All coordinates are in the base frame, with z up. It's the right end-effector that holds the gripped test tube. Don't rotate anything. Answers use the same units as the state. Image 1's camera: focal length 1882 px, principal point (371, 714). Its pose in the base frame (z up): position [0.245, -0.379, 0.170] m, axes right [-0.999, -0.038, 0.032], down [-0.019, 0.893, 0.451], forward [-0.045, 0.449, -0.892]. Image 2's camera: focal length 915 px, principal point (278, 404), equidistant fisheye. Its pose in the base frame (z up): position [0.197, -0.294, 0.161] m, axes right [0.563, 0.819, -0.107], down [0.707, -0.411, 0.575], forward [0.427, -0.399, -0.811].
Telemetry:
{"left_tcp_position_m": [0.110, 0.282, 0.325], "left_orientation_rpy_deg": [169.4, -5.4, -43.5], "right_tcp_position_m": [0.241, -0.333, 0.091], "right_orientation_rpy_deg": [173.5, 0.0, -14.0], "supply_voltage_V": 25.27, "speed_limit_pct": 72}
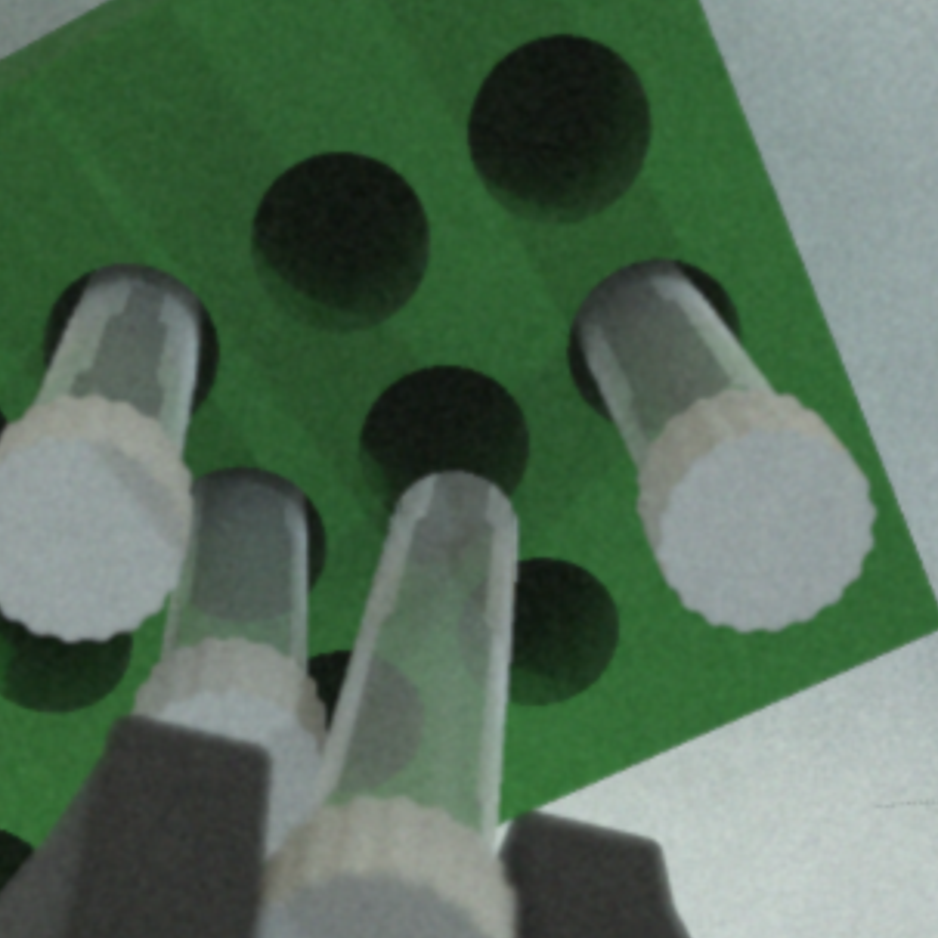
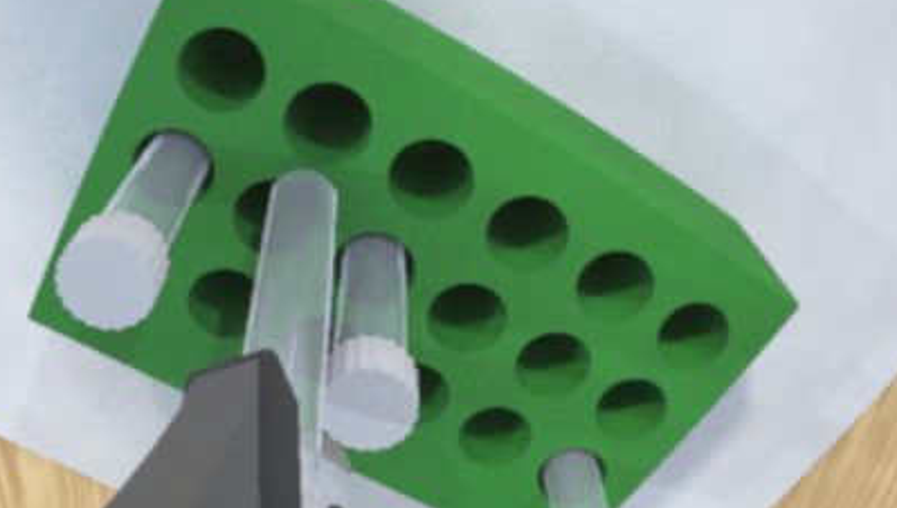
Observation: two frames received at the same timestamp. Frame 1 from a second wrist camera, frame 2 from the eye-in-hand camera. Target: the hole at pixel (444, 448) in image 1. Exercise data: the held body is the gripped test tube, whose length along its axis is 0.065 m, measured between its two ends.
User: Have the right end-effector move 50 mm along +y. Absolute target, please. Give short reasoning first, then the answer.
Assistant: Now at [0.241, -0.333, 0.091]
Move by [0.000, 0.050, 0.000]
x: 0.241 + 0.000 = 0.241
y: -0.333 + 0.050 = -0.283
z: 0.091 + 0.000 = 0.091
So: [0.241, -0.283, 0.091]

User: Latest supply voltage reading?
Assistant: 25.27 V

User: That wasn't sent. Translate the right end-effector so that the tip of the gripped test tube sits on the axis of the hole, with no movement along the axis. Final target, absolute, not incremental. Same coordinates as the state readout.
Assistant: [0.242, -0.339, 0.091]
